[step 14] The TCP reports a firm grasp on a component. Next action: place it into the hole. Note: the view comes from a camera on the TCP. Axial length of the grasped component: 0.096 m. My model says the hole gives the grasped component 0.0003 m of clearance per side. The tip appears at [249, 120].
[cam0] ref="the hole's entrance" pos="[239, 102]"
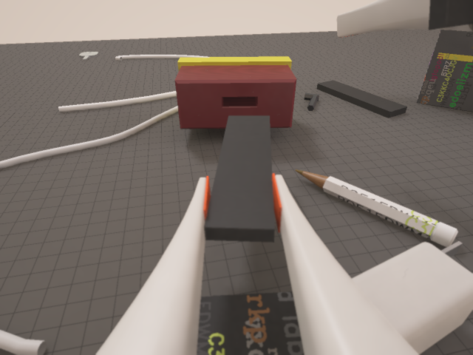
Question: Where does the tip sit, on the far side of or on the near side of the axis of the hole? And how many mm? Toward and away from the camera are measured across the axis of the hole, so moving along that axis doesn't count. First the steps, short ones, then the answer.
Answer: Tip at [249, 120], hole at [239, 102]
Gap along the axis ≈ 42.9 mm
Pushed straight in, it lands at [245, 96]
Its miss has a component of 5.1 px to the near side
Scale that way ≈ 1.34 px/mm
Offset = 5.1 / 1.34 = 3.8 mm
So: 3.8 mm to the near side

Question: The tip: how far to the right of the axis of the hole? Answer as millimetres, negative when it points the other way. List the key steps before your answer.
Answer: Tip at [249, 120], hole at [239, 102]
Gap along the axis ≈ 42.9 mm
Pushed straight in, it lands at [245, 96]
Its miss has a component of 6.4 px right
Scale that way ≈ 1.38 px/mm
Offset = 6.4 / 1.38 = 4.6 mm
So: 4.6

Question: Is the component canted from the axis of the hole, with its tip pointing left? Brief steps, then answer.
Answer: Tip at [249, 120]
50 mm back along its center line: [245, 164]
If it were straight, that would be at [255, 164]
The difference has a component of 9.8 px left
At about 2.12 px/mm, that's 9.8 / 2.12 = 4.6 mm
Its tail end leans asin(4.6 / 50) = 5° that way, so its tip points right
So: no
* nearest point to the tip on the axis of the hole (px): [242, 127]
